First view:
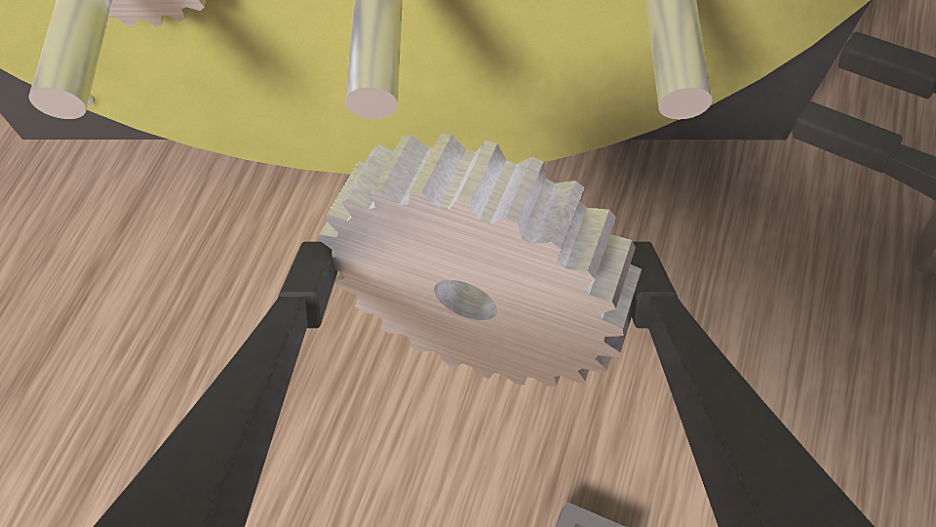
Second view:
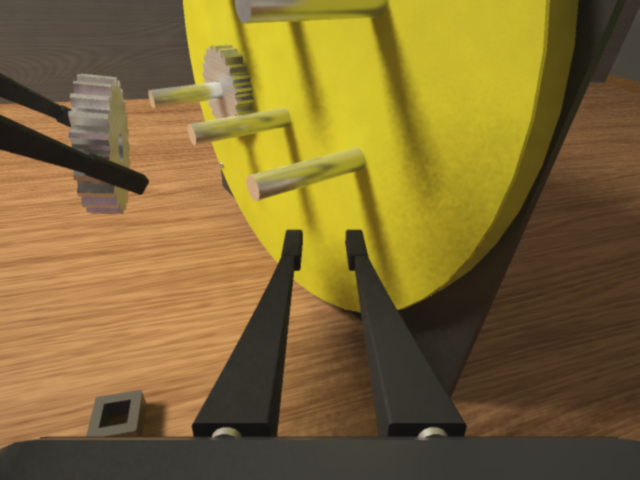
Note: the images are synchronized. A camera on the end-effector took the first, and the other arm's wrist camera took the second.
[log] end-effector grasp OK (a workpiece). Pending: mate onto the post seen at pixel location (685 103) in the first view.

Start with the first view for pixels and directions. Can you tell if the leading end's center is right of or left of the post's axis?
left

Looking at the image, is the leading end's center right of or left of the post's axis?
left

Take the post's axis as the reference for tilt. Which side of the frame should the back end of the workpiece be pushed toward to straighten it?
Right

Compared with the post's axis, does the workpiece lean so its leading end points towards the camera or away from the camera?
away

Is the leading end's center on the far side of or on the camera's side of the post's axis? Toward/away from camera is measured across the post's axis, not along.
camera's side
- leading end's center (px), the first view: (489, 245)
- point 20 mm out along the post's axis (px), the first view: (696, 181)
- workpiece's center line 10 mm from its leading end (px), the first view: (470, 288)
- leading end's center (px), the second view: (120, 148)
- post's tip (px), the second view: (252, 188)
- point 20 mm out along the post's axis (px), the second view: (209, 200)
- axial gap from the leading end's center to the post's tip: 40 mm
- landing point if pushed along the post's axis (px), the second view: (208, 131)
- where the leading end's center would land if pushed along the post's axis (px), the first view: (487, 73)

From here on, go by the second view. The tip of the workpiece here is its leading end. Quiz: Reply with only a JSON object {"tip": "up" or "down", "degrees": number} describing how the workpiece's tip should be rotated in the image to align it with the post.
{"tip": "up", "degrees": 15.6}

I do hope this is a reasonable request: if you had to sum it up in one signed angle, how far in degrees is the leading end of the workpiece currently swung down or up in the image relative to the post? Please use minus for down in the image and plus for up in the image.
-15.6°
